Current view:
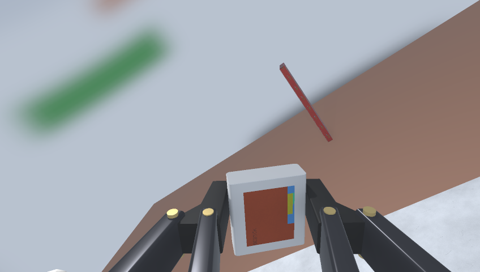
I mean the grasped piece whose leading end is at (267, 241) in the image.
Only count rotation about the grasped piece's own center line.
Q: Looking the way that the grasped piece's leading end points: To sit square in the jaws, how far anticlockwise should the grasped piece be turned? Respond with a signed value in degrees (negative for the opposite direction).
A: -13
